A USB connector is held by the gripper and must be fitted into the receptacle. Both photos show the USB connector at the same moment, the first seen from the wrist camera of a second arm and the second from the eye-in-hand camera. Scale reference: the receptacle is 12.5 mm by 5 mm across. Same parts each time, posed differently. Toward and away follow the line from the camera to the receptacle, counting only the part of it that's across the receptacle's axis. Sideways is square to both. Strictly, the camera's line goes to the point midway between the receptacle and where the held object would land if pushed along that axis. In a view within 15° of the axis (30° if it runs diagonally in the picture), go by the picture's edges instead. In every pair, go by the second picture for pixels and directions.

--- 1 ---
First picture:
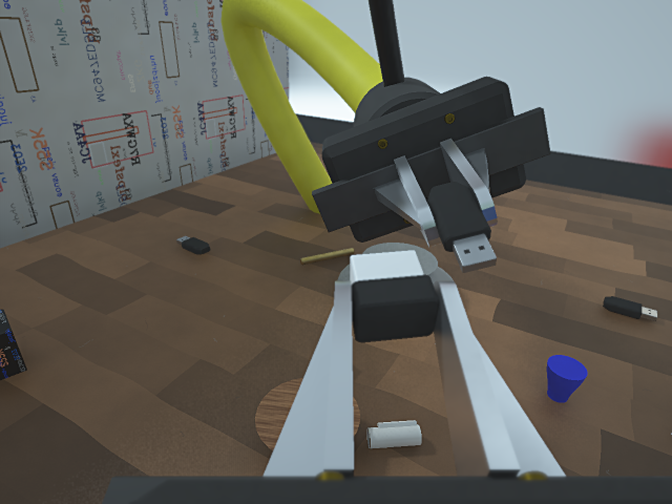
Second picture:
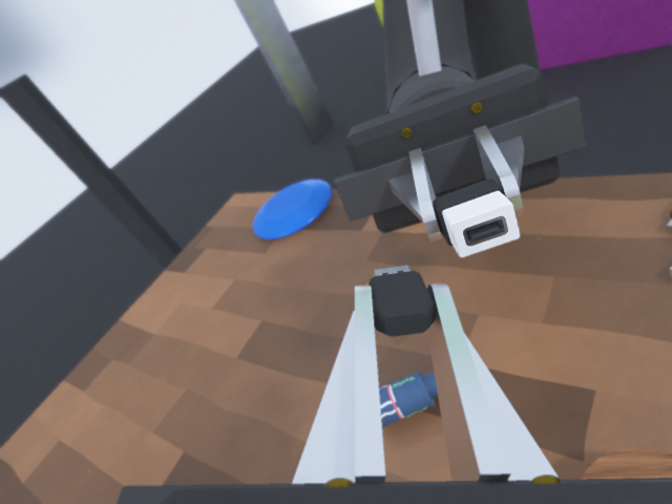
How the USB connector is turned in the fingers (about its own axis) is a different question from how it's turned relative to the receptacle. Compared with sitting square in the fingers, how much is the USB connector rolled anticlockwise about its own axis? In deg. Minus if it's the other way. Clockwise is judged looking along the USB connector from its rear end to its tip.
7
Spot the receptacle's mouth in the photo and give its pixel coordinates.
(485, 231)
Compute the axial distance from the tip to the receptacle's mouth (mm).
0.5 mm

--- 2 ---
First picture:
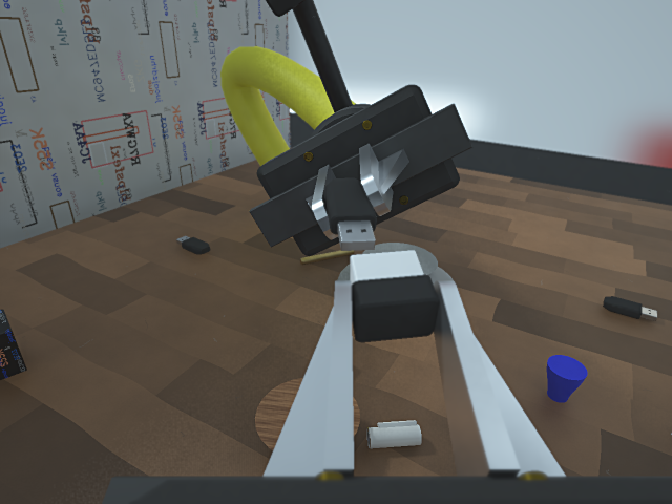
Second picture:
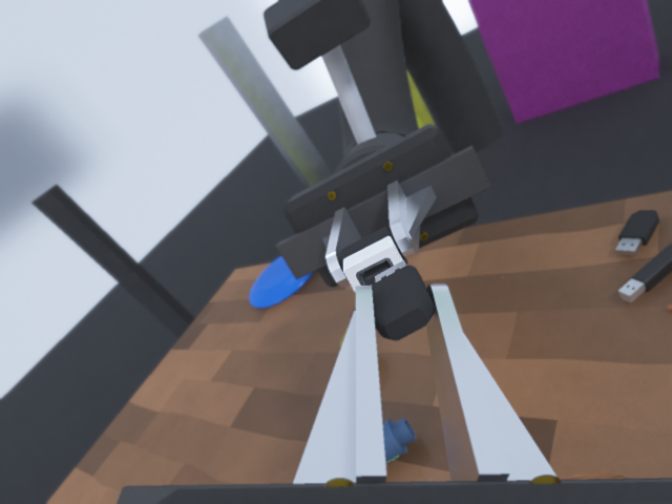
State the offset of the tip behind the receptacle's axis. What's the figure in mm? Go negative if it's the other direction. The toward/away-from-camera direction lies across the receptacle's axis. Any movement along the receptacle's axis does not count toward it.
-2.6
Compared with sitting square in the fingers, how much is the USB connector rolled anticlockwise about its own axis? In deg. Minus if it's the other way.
30
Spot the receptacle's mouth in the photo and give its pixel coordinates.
(375, 272)
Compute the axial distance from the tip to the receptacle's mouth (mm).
11.2 mm

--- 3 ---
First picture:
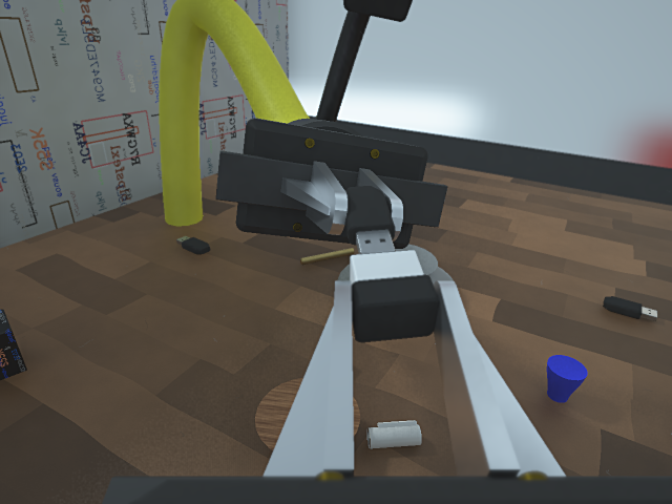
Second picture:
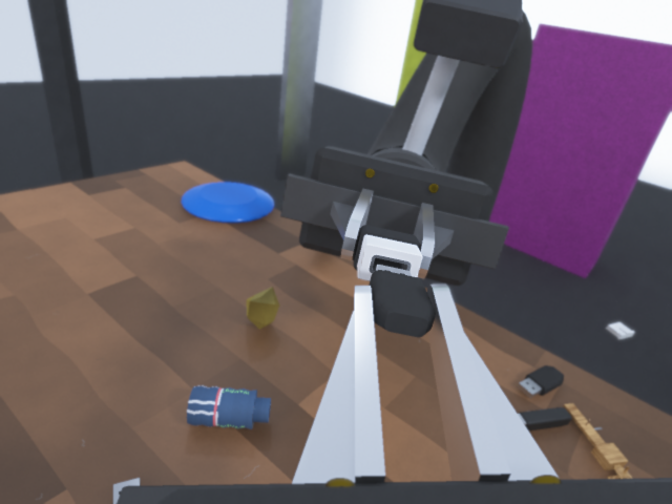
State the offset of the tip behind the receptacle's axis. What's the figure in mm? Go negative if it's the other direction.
0.2
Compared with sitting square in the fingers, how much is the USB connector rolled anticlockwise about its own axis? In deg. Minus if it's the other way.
-14
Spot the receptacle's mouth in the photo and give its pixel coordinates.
(390, 267)
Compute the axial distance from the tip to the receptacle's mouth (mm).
6.0 mm

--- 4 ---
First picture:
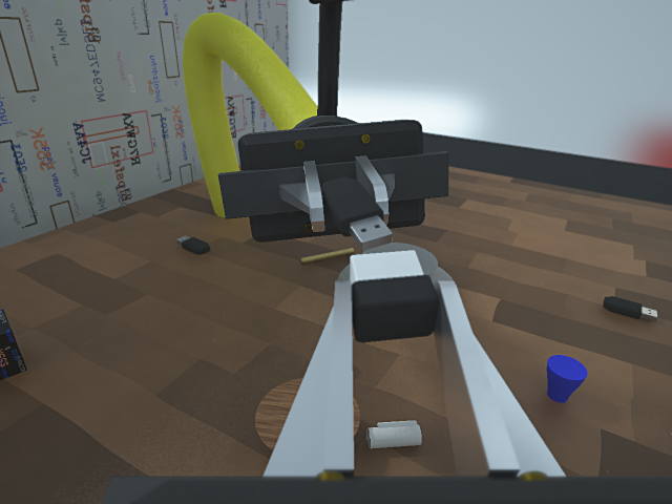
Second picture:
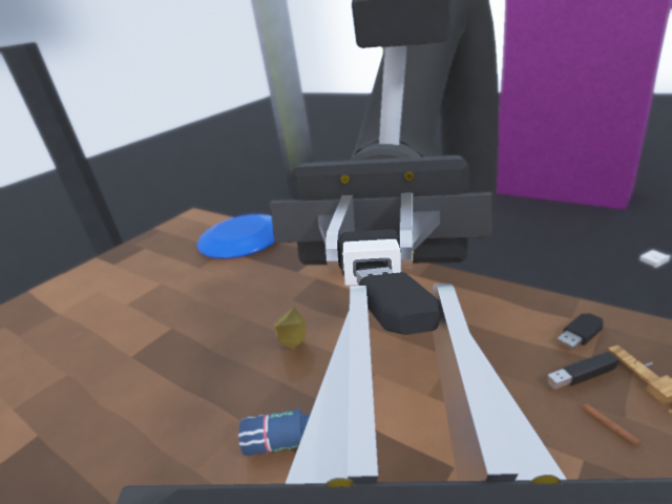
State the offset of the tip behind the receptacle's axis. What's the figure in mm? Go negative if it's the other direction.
-1.5
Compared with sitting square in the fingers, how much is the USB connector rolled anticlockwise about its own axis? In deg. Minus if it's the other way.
0
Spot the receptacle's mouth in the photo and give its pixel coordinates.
(372, 267)
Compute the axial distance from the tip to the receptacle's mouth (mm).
11.8 mm
